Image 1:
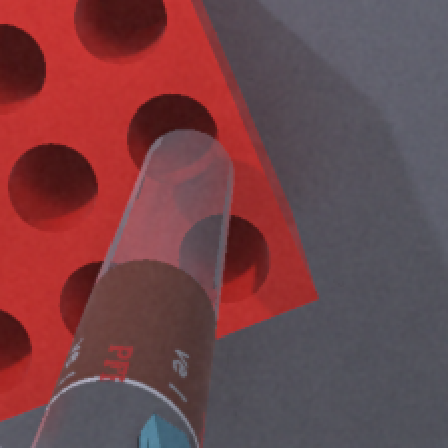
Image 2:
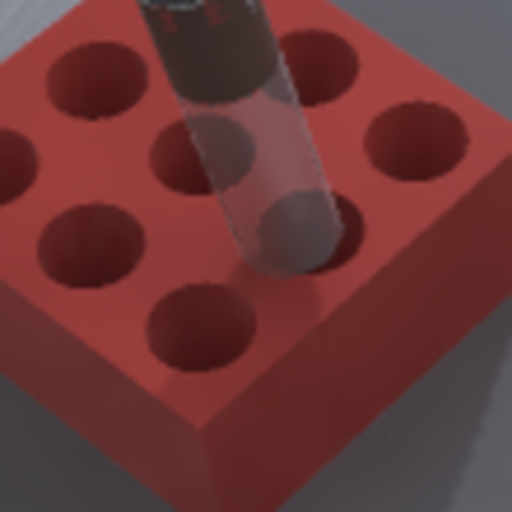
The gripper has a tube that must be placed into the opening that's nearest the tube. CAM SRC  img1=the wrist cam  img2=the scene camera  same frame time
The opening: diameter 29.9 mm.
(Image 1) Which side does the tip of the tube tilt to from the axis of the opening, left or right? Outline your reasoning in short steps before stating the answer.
Tip at [188, 170]
50 mm back along its center line: [163, 272]
If it were straight, that would be at [187, 253]
The difference has a component of 22.7 px left
At about 4.15 px/mm, that's 22.7 / 4.15 = 5.5 mm
Its back end leans asin(5.5 / 50) = 6° that way, so its tip points right
=> Right
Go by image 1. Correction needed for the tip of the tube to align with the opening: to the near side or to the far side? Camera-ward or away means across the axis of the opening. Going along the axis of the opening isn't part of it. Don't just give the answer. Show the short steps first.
Image 1: tip at [188, 170], opening at [172, 139]
Image 2: tip at [291, 239], opening at [311, 231]
Let g be the gap along the axis, d the offset away from image 1's camera, and s the offset to the right in image 1
s ≈ 5.7 mm
In image 1 it looks 8.8 mm out along the axis: 0.34 g + 0.94 d - 0.03 s = 8.8
In image 2 it looks -1.2 mm out along the axis: 0.63 g - 0.16 d - 0.76 s = -1.2
Solving: g = 6.8 mm, d = 7.1 mm
=> Near side
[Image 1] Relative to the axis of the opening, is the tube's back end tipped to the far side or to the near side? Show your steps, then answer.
If it were straight, the tube would be seen about 22° from end-on
It's seen about 29° from end-on
Its back end leans 29 - 22 = 7° to the far side, so its tip points to the near side
=> Far side
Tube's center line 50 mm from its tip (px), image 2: [241, 109]
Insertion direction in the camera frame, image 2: [-0.01, 0.53, 0.85]
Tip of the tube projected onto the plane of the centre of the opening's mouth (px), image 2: [294, 255]
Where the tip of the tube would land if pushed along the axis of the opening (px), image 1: [189, 162]
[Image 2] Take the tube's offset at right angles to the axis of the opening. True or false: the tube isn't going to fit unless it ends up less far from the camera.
False
